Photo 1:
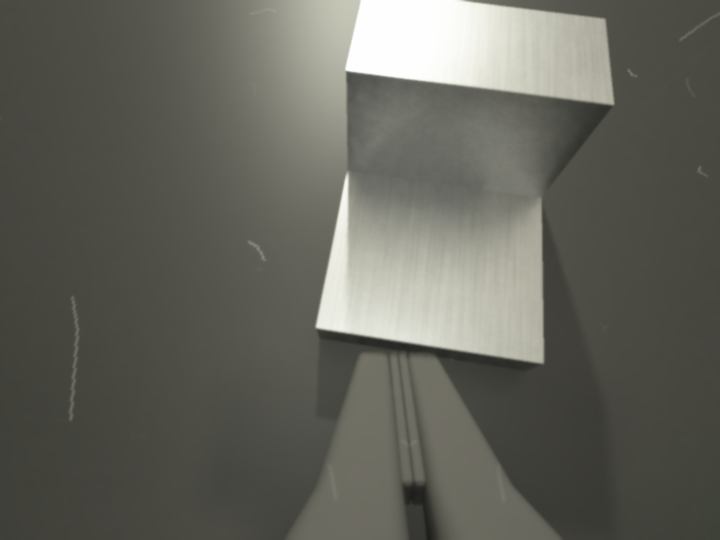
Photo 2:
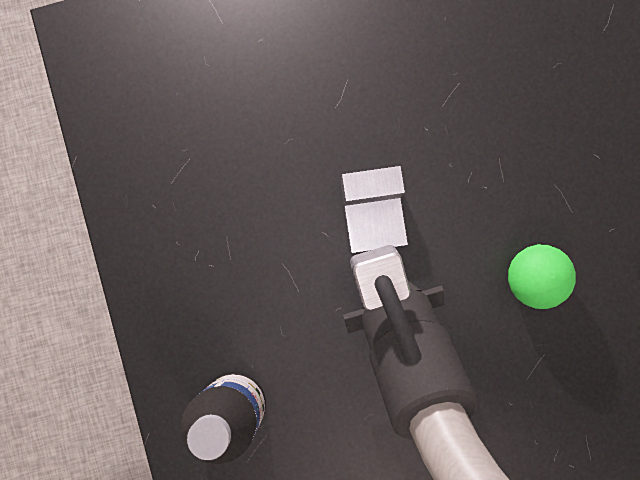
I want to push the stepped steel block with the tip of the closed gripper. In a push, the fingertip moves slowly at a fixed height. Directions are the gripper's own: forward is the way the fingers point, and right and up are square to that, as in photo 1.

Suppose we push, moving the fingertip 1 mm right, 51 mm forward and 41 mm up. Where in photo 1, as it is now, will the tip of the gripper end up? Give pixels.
(395, 131)

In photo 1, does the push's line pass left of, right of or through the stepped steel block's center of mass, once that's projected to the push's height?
Left of it

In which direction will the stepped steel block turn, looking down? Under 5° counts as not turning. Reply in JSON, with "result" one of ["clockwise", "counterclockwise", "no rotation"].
{"result": "clockwise"}
